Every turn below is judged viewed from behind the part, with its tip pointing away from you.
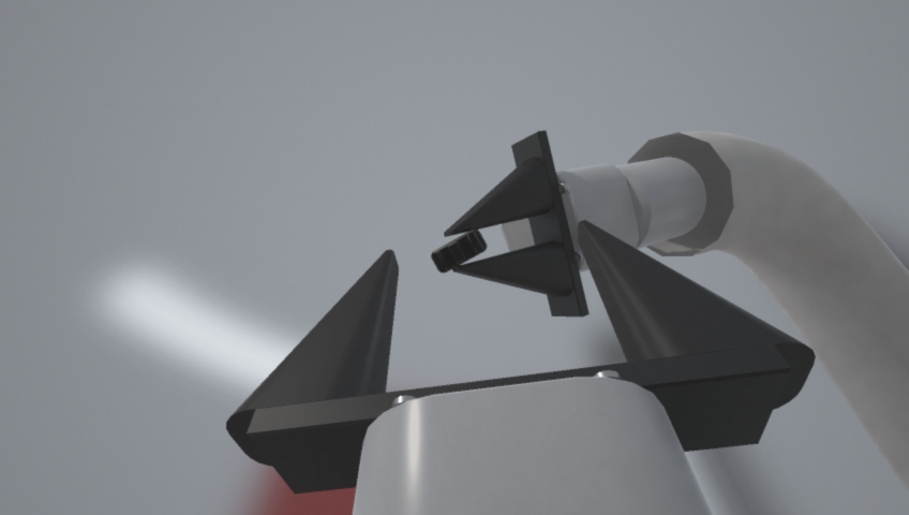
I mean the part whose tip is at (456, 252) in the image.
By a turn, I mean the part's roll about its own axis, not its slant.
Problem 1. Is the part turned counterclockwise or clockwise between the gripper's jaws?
Clockwise
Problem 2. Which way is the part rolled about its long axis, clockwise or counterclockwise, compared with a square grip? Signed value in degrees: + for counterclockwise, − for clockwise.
-15
